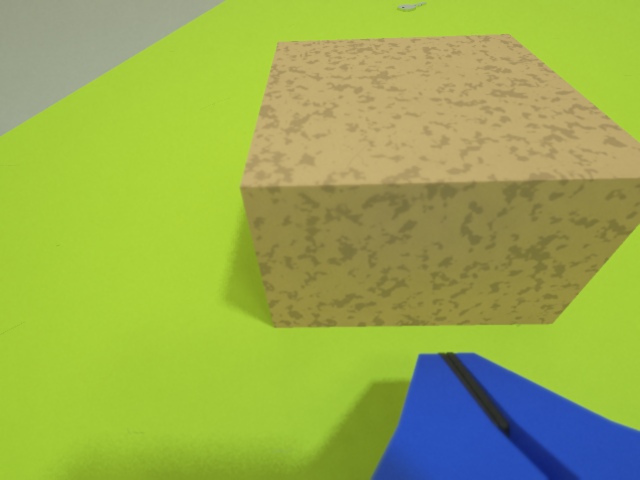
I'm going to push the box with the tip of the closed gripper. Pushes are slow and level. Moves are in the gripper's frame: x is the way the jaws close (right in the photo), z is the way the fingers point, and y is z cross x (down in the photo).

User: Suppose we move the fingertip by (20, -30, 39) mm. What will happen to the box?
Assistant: It slides, and turns counterclockwise by about 10° (seen from above).
